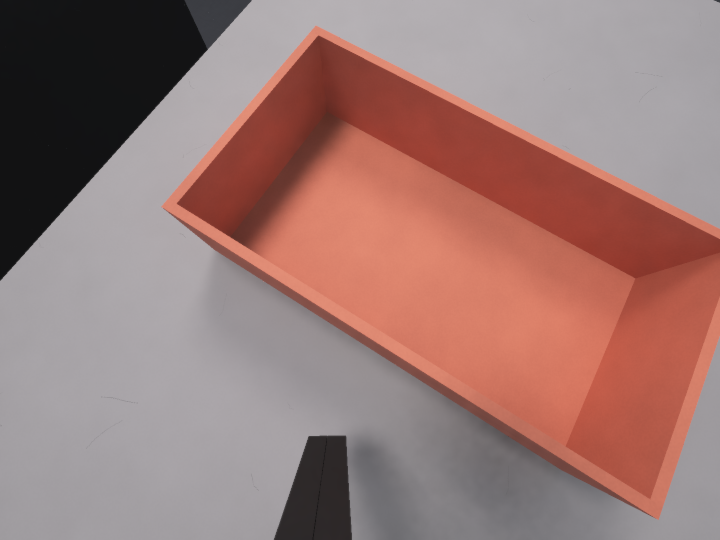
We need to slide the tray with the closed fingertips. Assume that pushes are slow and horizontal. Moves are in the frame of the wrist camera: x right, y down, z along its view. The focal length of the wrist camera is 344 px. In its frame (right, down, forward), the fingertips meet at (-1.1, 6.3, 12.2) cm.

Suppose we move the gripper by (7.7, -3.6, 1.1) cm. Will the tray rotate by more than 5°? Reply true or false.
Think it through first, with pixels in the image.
The push goes from (328, 448) to (529, 340).
In the image, it goes mostly right.
The center of mass is at (434, 252). Projected to the push's height, it's at (444, 239).
The push's line passes below the center of mass.
Pushing right, below the center of mass, turns it counterclockwise.
Answer: true

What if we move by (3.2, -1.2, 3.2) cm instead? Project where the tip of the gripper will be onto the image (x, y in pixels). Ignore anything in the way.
(405, 383)

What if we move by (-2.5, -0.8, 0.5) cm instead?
(261, 419)

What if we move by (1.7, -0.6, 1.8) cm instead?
(374, 410)
